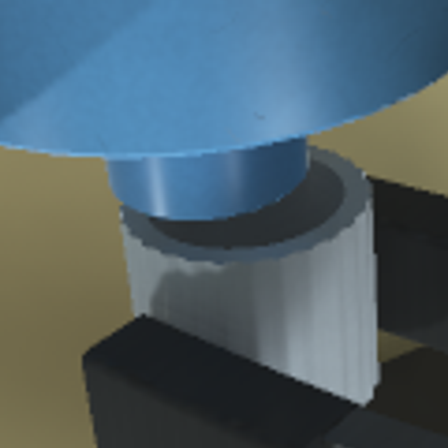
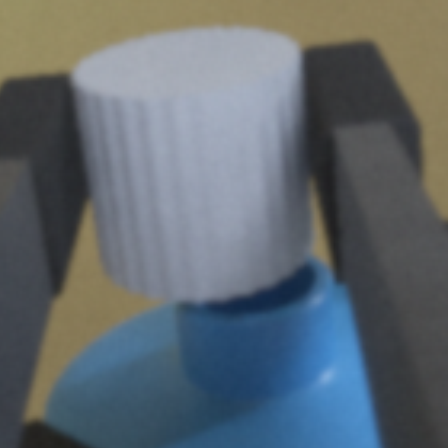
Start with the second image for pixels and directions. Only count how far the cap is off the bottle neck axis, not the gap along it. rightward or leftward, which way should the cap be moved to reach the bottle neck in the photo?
rightward
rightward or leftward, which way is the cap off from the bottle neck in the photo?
leftward
